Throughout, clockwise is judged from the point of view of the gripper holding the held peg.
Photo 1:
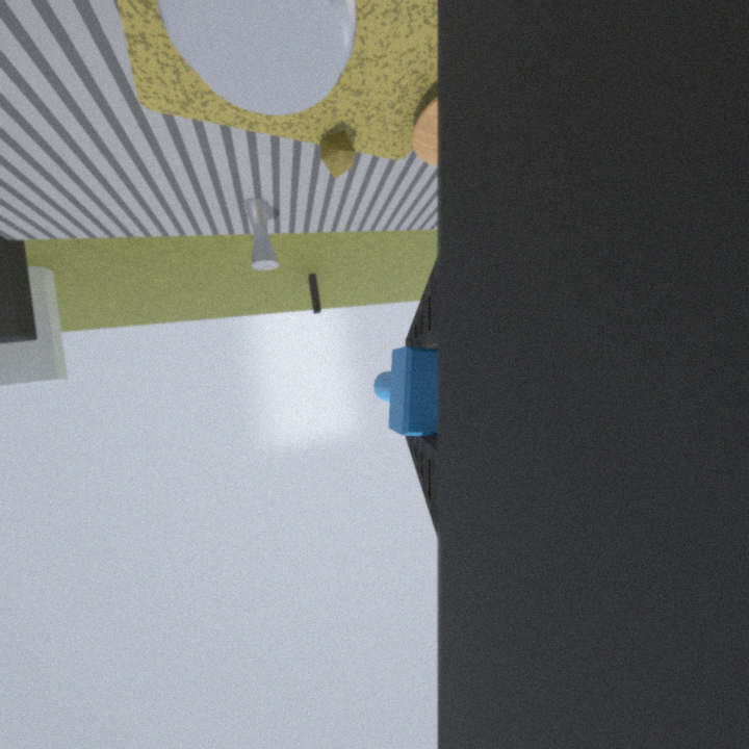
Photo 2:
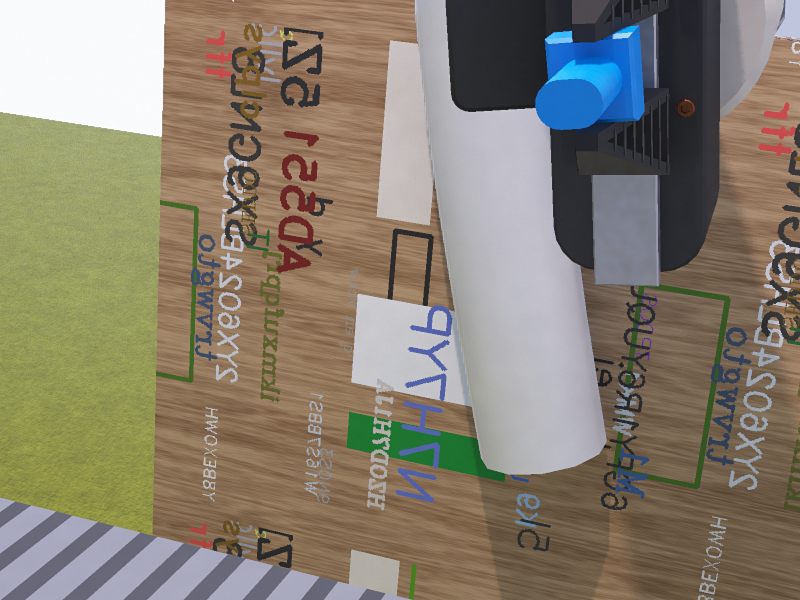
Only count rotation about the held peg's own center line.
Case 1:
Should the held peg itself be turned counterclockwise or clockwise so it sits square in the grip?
counterclockwise

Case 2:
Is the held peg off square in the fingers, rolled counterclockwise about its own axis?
no
